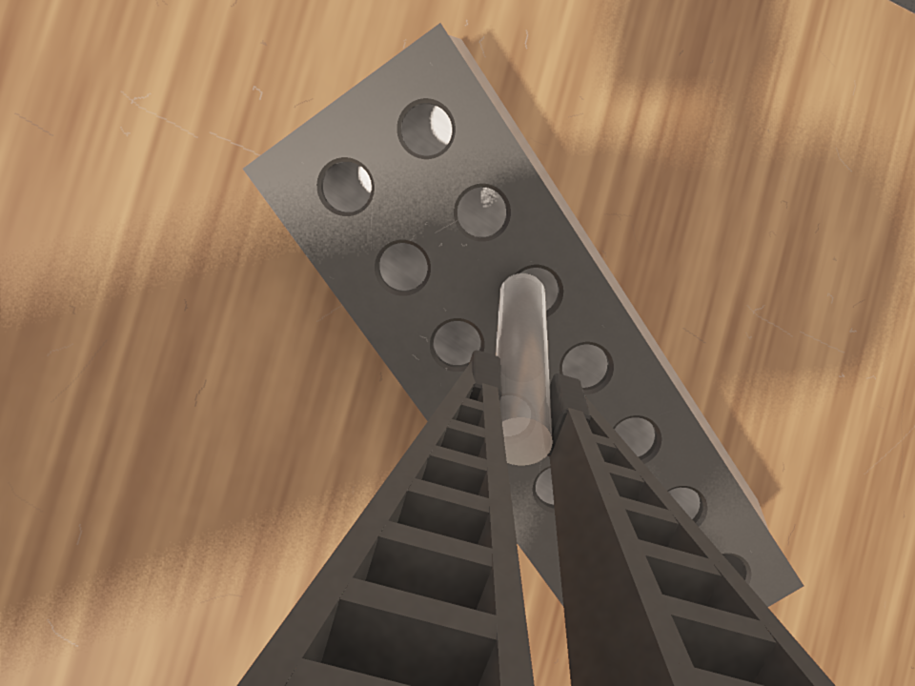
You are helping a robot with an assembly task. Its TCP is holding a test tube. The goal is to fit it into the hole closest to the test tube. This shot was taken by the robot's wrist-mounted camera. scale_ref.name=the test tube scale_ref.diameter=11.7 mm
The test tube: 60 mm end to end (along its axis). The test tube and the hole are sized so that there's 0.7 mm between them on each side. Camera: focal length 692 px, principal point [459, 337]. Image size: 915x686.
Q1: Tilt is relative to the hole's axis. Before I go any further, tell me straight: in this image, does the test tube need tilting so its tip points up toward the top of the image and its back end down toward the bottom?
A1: No
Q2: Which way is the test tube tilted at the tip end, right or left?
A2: Right
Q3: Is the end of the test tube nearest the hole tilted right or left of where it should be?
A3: right
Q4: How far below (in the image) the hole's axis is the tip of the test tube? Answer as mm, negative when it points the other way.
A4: -0.7
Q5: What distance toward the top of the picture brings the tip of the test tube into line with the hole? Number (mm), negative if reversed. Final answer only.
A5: -0.7
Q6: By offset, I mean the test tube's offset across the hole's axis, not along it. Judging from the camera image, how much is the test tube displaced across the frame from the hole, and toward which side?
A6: 3.9 mm toward the left
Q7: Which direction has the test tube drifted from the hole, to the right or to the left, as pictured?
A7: It has drifted to the left.
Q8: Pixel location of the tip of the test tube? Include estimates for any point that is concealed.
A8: [522, 291]
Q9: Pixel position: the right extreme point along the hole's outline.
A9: [559, 292]
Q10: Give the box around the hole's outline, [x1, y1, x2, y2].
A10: [511, 268, 559, 316]
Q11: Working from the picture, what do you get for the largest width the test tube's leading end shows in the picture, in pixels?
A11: 40 px
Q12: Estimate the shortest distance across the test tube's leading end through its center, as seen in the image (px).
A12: 35 px
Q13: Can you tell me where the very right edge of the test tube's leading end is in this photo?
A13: [542, 292]
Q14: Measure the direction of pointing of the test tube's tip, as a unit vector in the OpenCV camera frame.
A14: [0.08, -0.52, 0.85]
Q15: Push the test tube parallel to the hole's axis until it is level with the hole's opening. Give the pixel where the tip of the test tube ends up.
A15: [521, 289]
